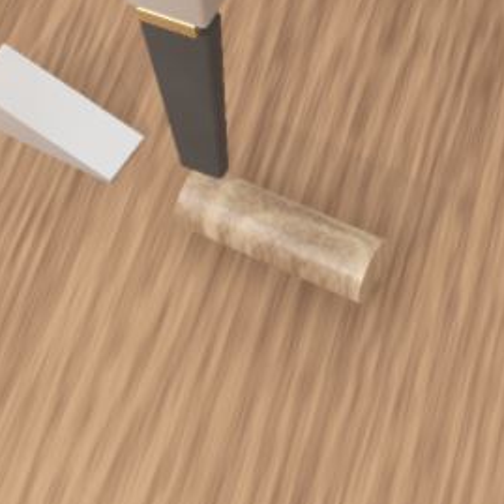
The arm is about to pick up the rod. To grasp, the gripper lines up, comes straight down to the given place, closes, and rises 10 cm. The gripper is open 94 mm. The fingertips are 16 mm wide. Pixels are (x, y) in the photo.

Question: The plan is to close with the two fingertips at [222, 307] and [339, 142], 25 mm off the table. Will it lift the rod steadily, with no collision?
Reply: No.
